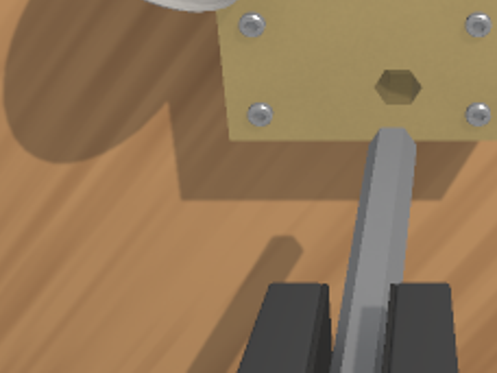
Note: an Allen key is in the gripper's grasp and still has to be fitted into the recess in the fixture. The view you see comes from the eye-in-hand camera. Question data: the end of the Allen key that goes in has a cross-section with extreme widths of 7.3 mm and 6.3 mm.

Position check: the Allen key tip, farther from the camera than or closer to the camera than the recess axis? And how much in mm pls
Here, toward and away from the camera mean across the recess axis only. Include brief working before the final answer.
Tip at x=393, y=143, recess at x=398, y=87
Gap along the axis ≈ 9.5 mm
Pushed straight in, it lands at x=397, y=106
Its miss has a component of 18.6 px farther from the camera
Scale that way ≈ 5.27 px/mm
Offset = 18.6 / 5.27 = 3.5 mm
Final answer: 3.5 mm farther
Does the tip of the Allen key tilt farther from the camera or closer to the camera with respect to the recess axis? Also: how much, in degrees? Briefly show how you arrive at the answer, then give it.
If it were straight, the Allen key would be seen about 38° from end-on
It's seen about 38° from end-on
Its tail end leans 38 - 38 = 0°
Final answer: 0°
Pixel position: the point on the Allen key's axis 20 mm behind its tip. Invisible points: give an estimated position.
x=379, y=238
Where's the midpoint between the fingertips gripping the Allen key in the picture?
x=363, y=353
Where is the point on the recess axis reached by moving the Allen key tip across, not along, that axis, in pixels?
x=393, y=123
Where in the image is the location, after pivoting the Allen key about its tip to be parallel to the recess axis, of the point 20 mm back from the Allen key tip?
x=381, y=237
